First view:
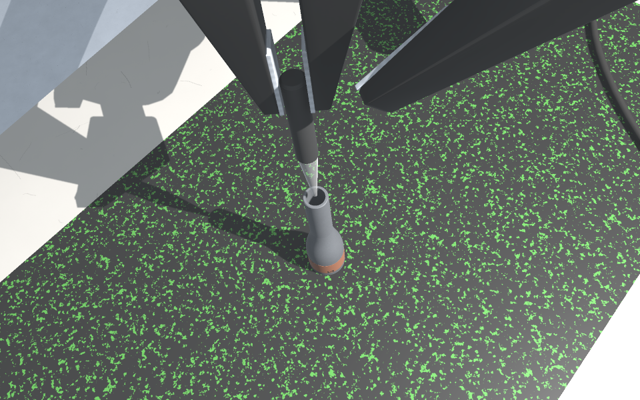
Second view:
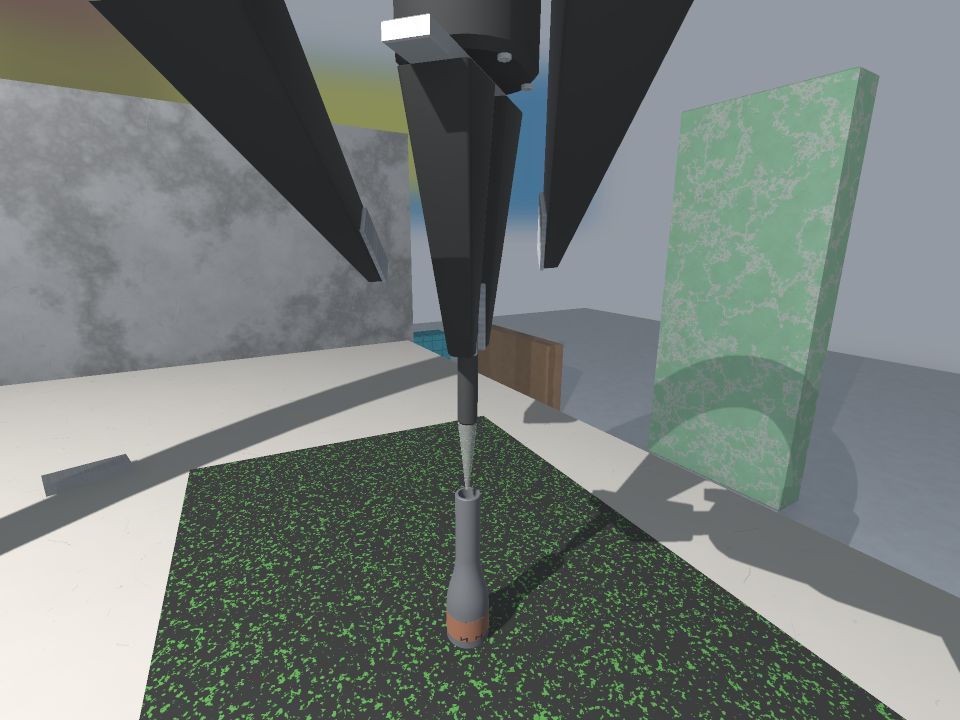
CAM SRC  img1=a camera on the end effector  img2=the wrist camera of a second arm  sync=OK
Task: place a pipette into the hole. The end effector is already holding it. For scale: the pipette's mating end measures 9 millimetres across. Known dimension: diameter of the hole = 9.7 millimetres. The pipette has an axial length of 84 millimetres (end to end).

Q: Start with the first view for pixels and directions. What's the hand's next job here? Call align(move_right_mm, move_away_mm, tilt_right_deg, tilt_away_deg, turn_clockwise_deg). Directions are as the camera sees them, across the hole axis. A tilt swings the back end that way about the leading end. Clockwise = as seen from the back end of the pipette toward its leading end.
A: align(0.0, 0.2, 0, 0, 0)
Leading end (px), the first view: (315, 194)
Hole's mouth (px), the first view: (315, 196)
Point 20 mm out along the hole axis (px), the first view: (311, 175)
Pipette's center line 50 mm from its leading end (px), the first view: (303, 135)
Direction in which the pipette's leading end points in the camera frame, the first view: [0.08, 0.46, 0.88]
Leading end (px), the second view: (467, 489)
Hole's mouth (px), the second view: (467, 493)
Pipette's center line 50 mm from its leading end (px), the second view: (467, 392)
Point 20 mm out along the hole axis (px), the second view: (467, 456)
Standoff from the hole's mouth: 2 mm
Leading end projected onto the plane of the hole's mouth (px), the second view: (467, 493)
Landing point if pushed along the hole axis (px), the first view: (315, 197)
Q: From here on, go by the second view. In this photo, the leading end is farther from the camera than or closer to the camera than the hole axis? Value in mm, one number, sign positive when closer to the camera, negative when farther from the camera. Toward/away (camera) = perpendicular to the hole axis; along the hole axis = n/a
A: 0
